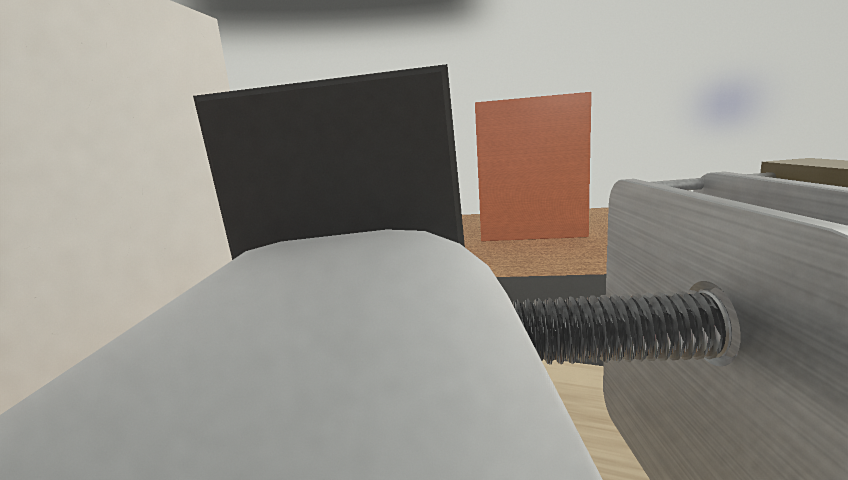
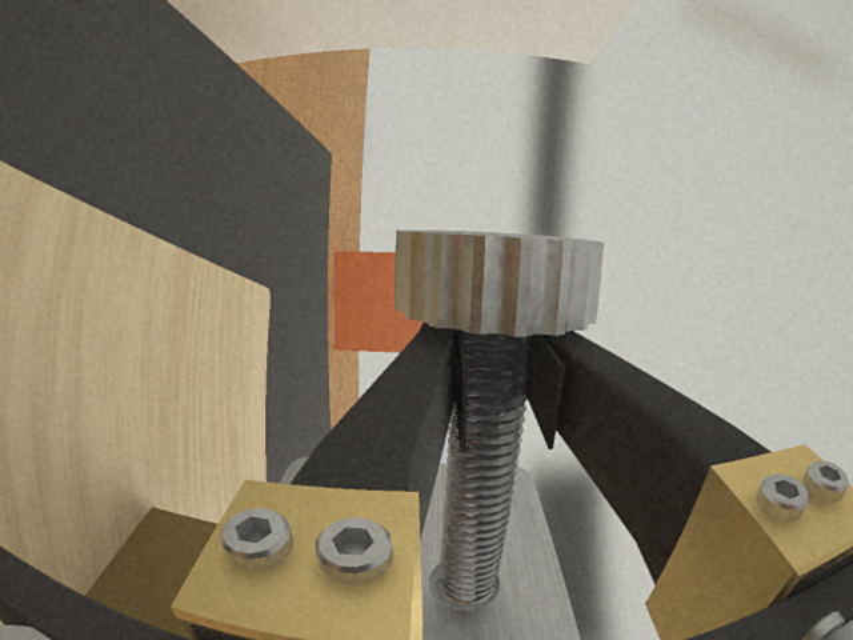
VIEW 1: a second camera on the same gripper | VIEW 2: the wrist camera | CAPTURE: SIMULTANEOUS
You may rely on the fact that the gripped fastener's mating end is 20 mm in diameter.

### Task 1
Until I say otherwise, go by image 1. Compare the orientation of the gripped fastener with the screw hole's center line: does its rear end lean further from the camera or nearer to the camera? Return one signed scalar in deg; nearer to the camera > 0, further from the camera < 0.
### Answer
-3

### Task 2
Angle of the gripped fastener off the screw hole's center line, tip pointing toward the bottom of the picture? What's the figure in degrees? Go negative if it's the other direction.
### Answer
1

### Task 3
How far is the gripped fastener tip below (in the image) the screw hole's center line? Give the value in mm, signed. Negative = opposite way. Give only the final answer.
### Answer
0.2

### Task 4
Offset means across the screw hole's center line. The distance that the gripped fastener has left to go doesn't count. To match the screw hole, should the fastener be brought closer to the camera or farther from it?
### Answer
Farther

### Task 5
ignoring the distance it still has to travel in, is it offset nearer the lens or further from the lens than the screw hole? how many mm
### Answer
nearer the lens, 1.9 mm
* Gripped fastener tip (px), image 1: (711, 323)
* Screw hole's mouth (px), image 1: (709, 322)
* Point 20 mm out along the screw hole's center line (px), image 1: (641, 327)
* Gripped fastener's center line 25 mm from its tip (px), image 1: (623, 327)
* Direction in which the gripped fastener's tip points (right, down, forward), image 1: [0.99, -0.06, -0.08]
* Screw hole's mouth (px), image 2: (464, 582)
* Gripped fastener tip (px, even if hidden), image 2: (466, 585)
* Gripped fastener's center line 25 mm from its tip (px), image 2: (473, 535)
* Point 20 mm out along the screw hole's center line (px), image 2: (469, 546)
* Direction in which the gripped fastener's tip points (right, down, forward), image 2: [-0.03, 0.97, 0.23]
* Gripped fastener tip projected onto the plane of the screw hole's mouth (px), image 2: (466, 586)
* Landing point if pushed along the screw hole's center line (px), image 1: (714, 323)

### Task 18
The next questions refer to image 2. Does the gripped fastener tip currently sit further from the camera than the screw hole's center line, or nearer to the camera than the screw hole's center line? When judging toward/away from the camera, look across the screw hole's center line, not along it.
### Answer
Nearer

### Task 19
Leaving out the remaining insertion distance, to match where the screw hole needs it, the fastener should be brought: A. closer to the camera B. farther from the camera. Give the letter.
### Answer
B
